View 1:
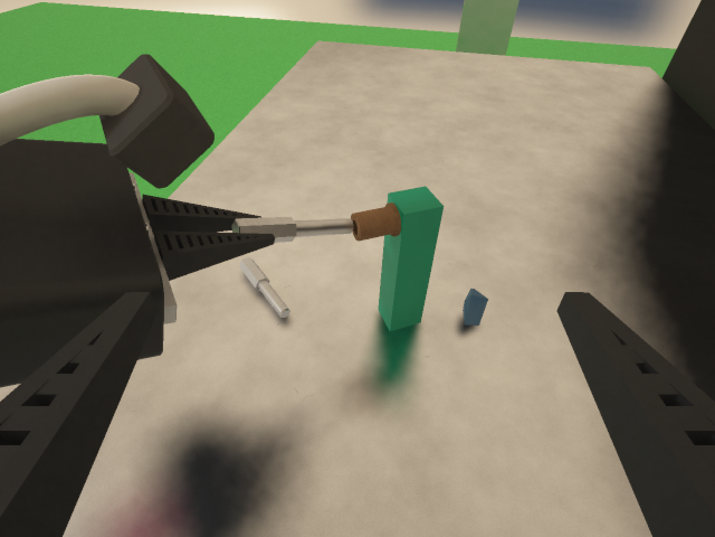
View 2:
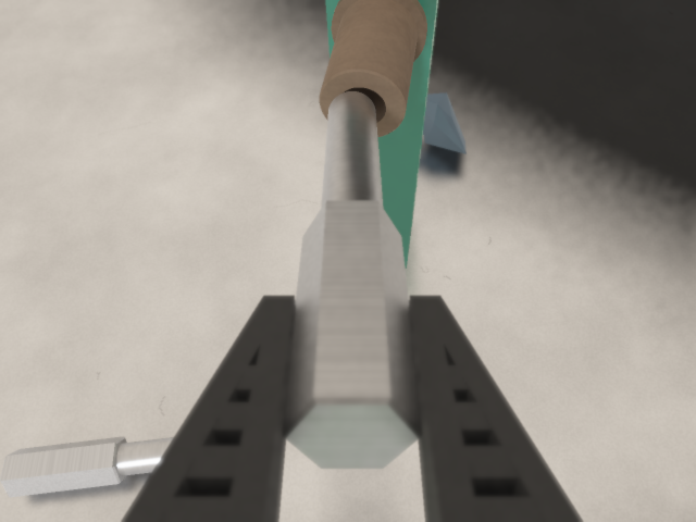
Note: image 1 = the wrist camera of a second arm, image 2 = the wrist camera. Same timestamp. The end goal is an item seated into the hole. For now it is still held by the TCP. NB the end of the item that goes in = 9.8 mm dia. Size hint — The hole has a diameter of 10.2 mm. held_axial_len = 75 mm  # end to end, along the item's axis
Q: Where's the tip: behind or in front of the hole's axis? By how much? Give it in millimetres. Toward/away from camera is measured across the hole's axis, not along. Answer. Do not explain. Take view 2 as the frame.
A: 0.2 mm in front
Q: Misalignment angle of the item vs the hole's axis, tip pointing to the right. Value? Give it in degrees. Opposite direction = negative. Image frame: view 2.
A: -6
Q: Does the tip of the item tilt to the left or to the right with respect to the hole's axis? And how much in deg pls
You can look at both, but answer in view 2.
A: 6° left
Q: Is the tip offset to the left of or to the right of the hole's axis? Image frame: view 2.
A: left
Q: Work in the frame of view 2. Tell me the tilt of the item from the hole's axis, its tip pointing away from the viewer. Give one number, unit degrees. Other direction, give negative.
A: 18
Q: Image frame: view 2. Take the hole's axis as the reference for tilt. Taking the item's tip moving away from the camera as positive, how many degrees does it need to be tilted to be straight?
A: -18°
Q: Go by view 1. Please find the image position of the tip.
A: (350,226)
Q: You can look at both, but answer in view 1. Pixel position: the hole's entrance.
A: (355,227)
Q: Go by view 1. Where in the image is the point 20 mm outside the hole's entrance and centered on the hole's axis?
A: (325,233)
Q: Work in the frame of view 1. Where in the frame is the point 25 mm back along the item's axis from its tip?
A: (316,227)
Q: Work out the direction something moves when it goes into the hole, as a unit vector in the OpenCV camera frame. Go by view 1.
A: [0.94, -0.22, 0.27]
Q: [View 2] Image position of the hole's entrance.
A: (361,107)
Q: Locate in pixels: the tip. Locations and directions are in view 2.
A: (352,112)
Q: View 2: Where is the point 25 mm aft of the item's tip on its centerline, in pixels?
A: (352,175)
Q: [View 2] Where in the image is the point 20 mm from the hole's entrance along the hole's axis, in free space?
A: (345,178)
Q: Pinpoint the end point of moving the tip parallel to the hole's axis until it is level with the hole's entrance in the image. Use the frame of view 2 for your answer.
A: (353,104)
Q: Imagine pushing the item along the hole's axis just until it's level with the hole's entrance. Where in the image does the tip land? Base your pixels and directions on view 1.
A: (354,225)
